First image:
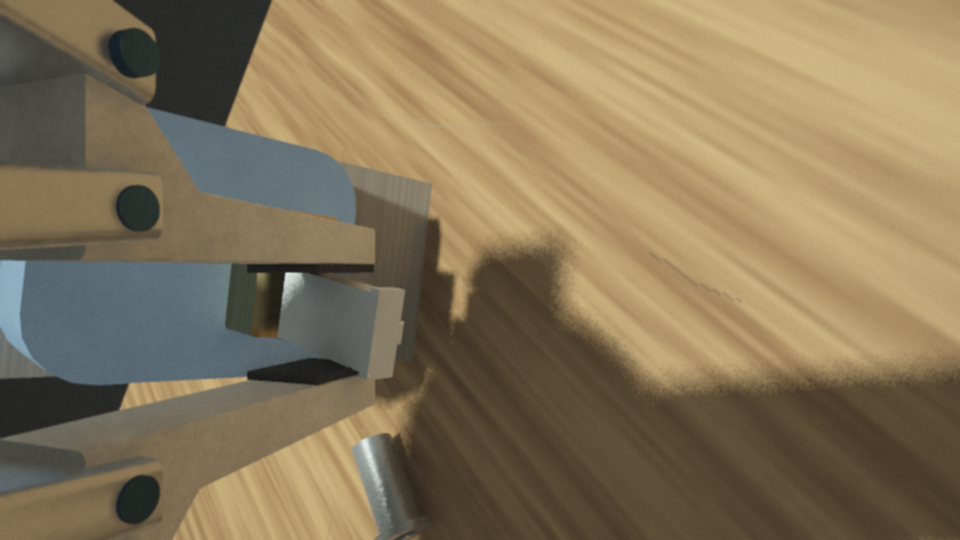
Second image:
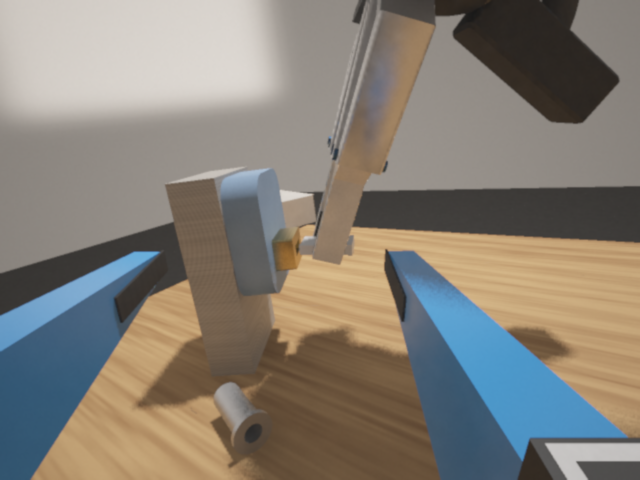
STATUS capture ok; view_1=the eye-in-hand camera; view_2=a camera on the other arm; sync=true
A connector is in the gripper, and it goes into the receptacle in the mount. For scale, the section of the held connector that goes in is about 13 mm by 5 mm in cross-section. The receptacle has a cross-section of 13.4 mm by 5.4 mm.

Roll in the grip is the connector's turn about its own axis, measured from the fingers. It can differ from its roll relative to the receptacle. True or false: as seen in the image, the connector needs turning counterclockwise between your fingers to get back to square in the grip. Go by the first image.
True

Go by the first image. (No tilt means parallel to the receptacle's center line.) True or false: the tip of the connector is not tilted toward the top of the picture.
False

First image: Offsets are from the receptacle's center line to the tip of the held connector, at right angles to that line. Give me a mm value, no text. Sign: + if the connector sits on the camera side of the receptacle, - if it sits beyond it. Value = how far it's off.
1.5

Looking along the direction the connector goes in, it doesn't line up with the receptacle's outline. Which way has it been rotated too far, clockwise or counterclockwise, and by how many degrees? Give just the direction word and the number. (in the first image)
counterclockwise 2

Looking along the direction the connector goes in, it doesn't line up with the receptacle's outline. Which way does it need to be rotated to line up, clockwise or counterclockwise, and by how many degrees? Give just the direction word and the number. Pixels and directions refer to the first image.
clockwise 2

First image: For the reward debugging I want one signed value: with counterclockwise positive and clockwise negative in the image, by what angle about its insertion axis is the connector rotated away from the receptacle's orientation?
2°

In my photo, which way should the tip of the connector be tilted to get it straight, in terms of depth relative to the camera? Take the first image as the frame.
Away from the camera

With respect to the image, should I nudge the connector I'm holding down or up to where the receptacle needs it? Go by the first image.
up

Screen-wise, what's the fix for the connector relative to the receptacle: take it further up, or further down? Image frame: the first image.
Take it further up on the screen.

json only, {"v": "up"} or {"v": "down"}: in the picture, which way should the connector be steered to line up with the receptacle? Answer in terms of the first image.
{"v": "up"}
